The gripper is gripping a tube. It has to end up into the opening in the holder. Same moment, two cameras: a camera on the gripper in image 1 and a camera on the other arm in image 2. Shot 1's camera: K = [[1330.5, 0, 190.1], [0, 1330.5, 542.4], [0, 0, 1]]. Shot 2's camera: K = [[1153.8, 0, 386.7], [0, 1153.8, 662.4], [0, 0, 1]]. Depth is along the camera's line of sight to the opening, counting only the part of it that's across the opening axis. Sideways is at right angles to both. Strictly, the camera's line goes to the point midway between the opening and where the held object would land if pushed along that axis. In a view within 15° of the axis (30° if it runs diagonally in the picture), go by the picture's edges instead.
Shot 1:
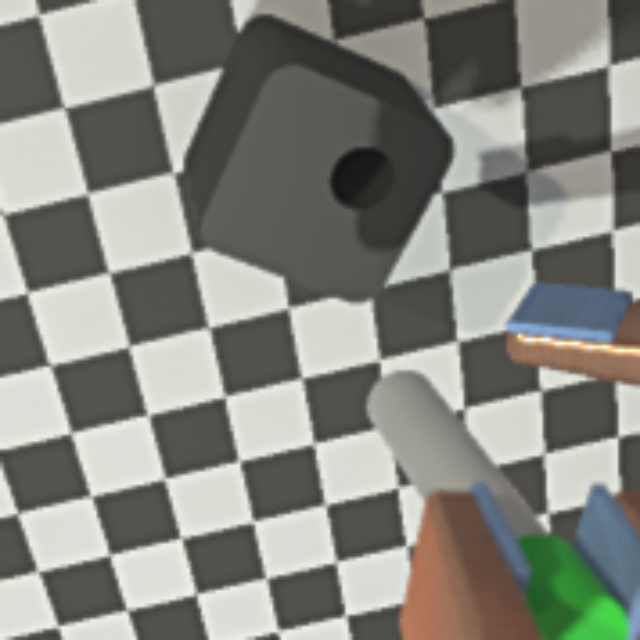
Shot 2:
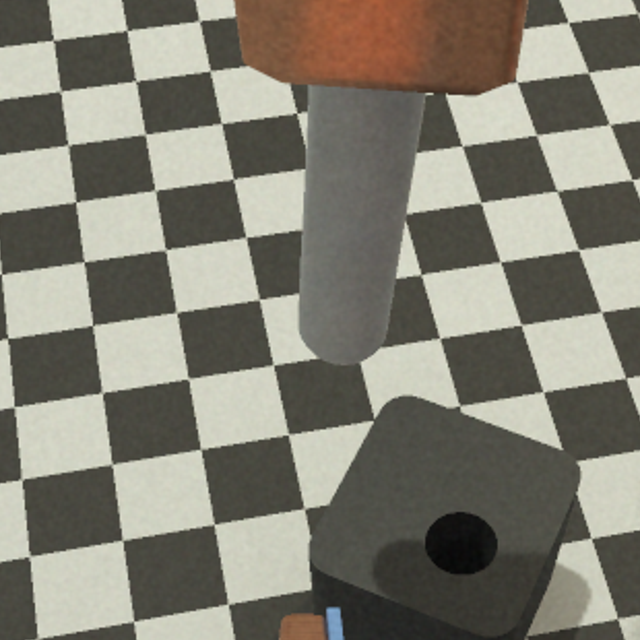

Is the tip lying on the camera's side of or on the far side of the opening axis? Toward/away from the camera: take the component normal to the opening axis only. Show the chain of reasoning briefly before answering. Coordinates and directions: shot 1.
Shot 1: tip at (399, 399), opening at (361, 178)
Shot 2: tip at (342, 331), opening at (461, 543)
Let g be the gap along the axis, d the offset away from shot 1's camera, and s the offset to the right in shot 1
s ≈ -9.1 mm
In shot 1 it looks 27.2 mm out along the axis: 0.41 g + 0.91 d + 0.05 s = 27.2
In shot 2 it looks 20.1 mm out along the axis: 0.51 g - 0.52 d - 0.69 s = 20.1
Solving: g = 39.8 mm, d = 12.5 mm
Answer: far side
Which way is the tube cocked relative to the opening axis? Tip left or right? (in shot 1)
left
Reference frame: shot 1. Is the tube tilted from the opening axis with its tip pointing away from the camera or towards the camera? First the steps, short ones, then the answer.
If it were straight, the tube would be seen about 33° from end-on
It's seen about 30° from end-on
Its rear end leans 33 - 30 = 3° towards the camera, so its tip points away from the camera
Answer: away
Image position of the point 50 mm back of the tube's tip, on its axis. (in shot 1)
(544, 602)
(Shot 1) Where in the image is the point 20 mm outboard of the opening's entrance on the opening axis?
(391, 230)
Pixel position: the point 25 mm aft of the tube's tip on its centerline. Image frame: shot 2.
(361, 147)
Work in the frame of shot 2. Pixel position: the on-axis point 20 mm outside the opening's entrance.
(473, 458)
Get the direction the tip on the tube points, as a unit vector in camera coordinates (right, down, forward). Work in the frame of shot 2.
[-0.10, 0.35, 0.93]
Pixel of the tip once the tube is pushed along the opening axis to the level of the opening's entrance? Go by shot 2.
(348, 529)
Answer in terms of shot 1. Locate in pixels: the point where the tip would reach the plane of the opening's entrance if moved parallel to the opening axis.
(341, 273)
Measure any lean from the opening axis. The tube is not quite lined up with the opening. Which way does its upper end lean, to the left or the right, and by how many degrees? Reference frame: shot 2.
To the right, 5°
